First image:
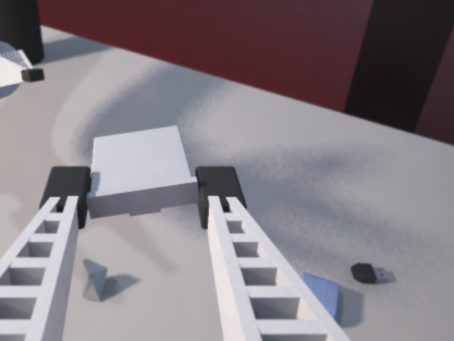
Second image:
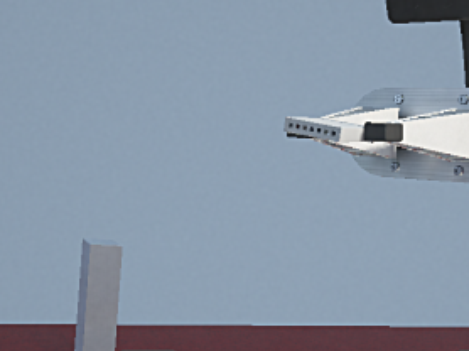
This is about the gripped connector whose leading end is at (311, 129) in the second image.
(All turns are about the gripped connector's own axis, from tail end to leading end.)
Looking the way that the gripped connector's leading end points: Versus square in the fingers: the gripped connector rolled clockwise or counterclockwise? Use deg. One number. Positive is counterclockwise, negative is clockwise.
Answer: 7.8
